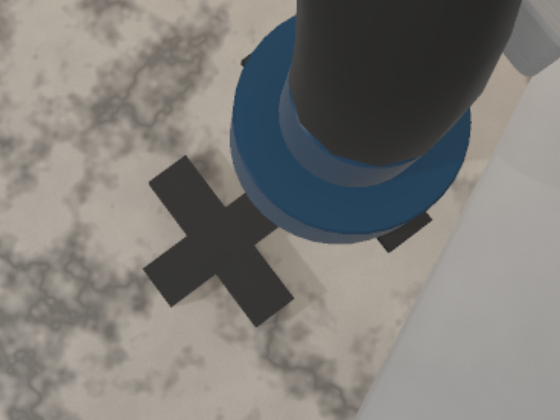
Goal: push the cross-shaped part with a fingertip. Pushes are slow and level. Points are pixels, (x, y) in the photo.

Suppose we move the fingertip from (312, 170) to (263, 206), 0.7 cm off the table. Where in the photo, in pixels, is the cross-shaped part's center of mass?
(220, 241)

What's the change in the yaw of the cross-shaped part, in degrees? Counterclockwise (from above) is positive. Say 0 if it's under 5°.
0
